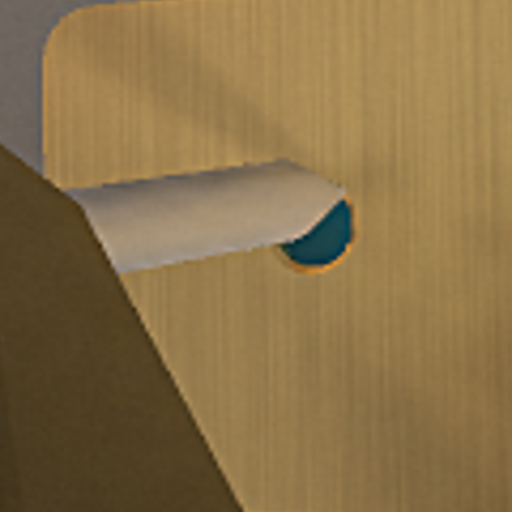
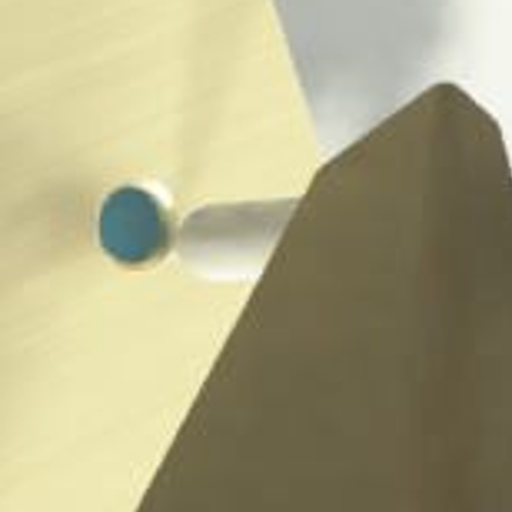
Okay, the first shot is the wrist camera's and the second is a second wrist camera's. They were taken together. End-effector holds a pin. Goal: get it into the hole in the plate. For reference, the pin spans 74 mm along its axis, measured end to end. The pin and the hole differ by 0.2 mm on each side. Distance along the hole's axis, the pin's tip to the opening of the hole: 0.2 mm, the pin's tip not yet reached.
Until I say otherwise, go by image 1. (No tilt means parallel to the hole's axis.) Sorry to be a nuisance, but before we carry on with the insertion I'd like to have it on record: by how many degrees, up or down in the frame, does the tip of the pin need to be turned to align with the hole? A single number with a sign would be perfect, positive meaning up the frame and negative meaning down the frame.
-7°

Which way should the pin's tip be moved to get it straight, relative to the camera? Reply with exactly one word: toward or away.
away

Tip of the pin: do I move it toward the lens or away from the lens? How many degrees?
Away from the lens, 5°

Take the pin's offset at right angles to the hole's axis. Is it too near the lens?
Yes

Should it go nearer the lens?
No
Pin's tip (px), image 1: (341, 191)
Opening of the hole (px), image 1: (310, 225)
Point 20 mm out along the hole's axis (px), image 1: (184, 217)
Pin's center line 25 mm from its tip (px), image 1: (146, 223)
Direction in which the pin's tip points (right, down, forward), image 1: [0.62, -0.09, 0.78]
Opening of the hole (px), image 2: (136, 224)
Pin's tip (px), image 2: (174, 243)
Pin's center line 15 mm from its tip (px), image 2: (251, 240)
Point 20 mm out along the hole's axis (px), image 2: (278, 234)
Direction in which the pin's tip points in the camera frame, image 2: [-0.47, 0.04, 0.88]
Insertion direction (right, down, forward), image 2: [-0.60, -0.02, 0.80]
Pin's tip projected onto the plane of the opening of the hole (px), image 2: (173, 243)
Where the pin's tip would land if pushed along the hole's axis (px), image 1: (342, 191)

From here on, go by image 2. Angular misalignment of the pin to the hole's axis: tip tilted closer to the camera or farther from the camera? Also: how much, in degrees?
Farther, 8°

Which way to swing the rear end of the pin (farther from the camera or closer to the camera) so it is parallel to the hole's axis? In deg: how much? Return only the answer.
Farther, 8°
